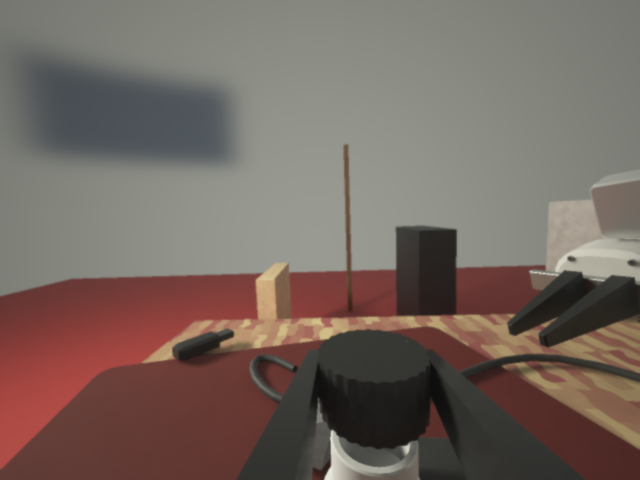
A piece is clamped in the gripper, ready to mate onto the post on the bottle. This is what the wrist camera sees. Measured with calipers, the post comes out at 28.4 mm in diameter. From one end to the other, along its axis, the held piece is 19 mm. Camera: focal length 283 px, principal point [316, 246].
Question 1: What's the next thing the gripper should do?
It's lined up and straight, so guide it straight on.
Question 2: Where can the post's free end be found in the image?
[373, 436]
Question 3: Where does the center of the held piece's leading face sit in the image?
[372, 405]
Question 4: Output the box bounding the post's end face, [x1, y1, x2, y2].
[332, 408, 416, 473]
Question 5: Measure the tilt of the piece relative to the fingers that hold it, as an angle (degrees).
90 degrees
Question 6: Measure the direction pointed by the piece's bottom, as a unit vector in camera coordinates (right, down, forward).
[0.04, 0.99, 0.11]
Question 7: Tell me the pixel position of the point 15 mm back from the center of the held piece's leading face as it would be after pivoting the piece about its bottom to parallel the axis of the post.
[371, 362]
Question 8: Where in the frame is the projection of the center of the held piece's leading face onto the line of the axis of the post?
[372, 405]
